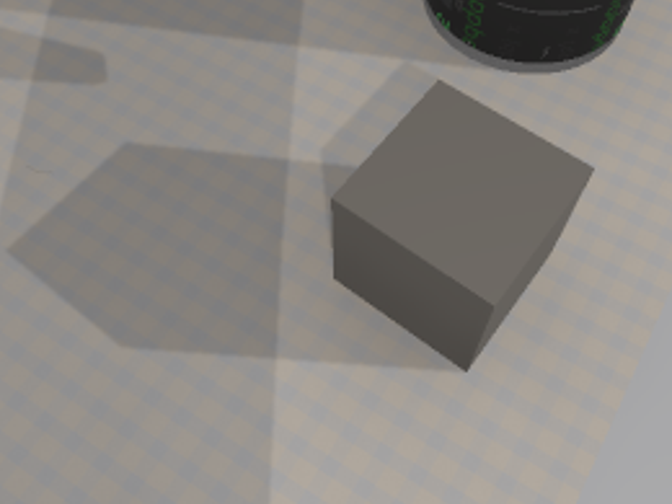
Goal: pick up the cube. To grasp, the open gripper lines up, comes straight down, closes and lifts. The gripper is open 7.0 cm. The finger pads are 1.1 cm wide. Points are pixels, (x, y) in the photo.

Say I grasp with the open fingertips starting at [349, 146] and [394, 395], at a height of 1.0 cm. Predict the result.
It slips out as the fingers close.
